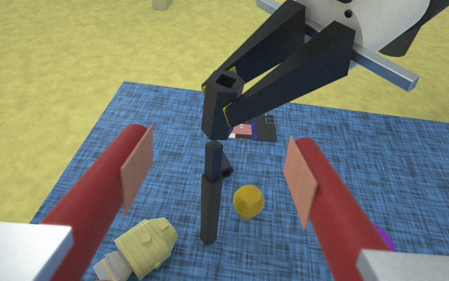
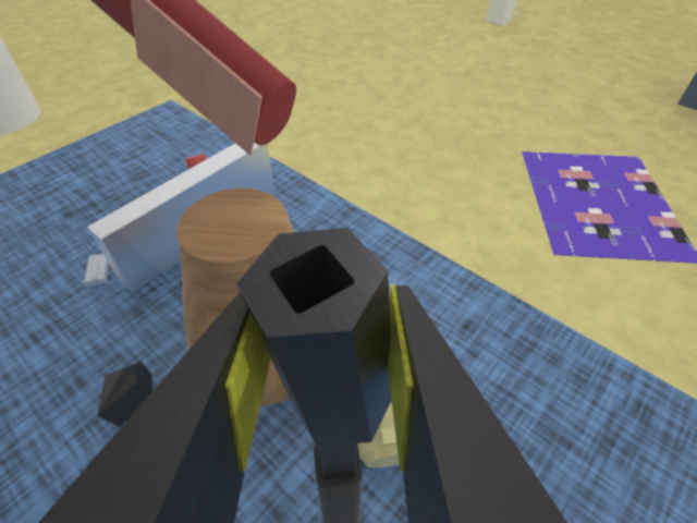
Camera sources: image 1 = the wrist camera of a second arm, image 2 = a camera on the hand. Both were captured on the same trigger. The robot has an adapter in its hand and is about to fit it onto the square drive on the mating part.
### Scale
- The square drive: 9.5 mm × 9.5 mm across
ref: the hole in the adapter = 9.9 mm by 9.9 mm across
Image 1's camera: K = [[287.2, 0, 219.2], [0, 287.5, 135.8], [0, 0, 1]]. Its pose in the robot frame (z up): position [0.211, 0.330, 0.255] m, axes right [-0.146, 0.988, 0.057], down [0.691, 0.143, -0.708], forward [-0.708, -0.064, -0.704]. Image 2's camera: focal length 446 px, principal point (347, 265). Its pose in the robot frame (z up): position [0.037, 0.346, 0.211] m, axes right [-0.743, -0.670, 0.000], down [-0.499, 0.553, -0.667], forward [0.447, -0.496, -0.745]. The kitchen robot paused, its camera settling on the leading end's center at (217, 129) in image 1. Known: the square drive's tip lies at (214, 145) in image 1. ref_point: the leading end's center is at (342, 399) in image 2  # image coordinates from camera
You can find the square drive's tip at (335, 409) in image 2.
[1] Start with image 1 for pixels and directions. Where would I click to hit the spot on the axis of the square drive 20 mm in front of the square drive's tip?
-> (215, 124)
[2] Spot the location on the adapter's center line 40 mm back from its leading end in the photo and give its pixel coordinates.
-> (225, 84)
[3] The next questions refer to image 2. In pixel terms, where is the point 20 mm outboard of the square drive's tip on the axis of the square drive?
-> (333, 369)
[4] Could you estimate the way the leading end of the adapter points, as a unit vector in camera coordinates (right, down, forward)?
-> [0.10, 0.65, 0.75]
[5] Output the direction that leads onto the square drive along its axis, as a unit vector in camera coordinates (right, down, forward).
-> [0.00, 0.67, 0.74]
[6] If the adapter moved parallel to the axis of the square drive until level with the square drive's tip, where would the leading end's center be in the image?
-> (343, 421)
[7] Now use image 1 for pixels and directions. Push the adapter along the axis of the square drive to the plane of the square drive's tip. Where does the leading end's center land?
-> (216, 141)
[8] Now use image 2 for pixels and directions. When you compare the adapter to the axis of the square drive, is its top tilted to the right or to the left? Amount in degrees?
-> left, 6°
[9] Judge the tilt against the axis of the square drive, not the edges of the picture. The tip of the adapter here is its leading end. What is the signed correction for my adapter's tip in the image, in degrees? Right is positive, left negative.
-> -6°
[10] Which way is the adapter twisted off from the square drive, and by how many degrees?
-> Counterclockwise, 24°
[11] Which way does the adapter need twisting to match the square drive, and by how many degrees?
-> Clockwise, 24°
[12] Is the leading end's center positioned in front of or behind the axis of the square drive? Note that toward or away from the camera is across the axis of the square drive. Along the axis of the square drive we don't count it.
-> in front
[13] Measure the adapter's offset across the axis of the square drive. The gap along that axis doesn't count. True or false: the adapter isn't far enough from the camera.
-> True
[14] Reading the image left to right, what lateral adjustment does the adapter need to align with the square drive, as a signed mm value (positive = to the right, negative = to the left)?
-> -2 mm
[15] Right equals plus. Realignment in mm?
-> -2 mm
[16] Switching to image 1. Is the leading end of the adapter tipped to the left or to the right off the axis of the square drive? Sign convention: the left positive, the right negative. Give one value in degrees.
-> 4
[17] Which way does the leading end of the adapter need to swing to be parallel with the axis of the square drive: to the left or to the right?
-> right
